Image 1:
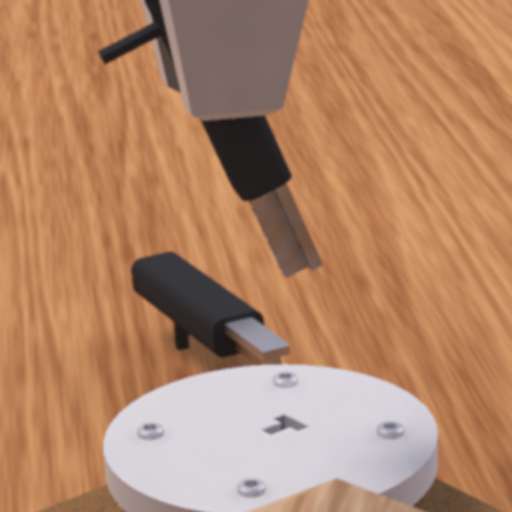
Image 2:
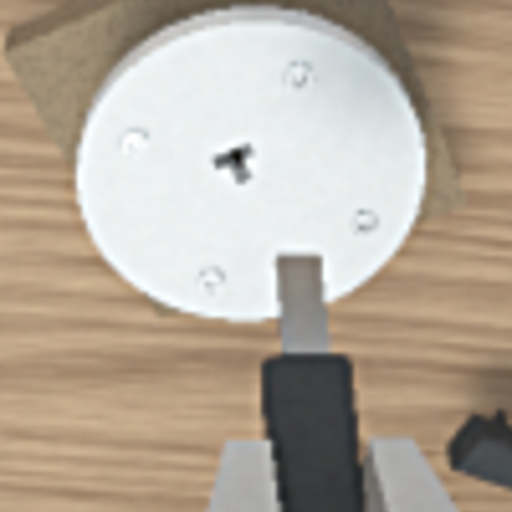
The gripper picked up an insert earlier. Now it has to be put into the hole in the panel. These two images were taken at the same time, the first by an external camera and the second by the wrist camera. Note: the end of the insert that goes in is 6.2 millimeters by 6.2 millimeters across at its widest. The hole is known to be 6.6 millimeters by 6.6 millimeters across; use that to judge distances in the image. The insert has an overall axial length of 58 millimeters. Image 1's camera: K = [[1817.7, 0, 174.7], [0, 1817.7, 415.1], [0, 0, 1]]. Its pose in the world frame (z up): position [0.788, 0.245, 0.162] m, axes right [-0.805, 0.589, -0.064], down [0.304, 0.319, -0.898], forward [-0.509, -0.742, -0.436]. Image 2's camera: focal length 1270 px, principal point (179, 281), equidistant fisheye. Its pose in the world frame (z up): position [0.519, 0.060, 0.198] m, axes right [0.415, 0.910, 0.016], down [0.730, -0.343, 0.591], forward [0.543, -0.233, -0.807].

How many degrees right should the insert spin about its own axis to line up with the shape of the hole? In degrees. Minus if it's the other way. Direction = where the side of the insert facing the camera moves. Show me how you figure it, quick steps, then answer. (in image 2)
Across its tip, its midline runs from (274, 264) to (318, 264)
Matched to the hole, that would run from (275, 269) to (317, 258)
So it's rolled about 25° right
So: -25

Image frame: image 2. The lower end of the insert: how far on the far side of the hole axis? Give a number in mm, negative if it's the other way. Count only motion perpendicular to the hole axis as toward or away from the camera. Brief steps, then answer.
Image 2: tip at (296, 264), hole at (238, 167)
Image 1: tip at (301, 267), hole at (281, 425)
Let g be the gap along the axis, d the offset away from image 2's camera, and s the offset to the right in image 2
s ≈ 6.6 mm
In image 2 it looks 14.1 mm out along the axis: 0.52 g + 0.85 d - 0.03 s = 14.1
In image 1 it looks 24.9 mm out along the axis: 0.9 g - 0.17 d - 0.41 s = 24.9
Solving: g = 30.3 mm, d = -1.7 mm
So: -1.7

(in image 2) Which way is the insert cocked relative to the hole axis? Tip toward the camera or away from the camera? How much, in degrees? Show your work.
If it were straight, the insert would be seen about 36° from end-on
It's seen about 57° from end-on
Its rear end leans 57 - 36 = 21° away from the camera, so its tip points toward the camera
So: Toward, 21°
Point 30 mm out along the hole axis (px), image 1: (274, 259)
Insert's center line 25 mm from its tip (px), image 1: (239, 133)
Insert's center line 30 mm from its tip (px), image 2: (313, 463)
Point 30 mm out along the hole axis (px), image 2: (250, 279)
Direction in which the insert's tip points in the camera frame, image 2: [-0.02, -0.84, 0.54]
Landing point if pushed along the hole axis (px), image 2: (278, 151)
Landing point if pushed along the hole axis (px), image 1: (307, 439)

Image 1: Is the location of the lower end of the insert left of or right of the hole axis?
Right

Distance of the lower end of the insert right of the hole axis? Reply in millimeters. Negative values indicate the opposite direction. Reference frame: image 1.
4.2
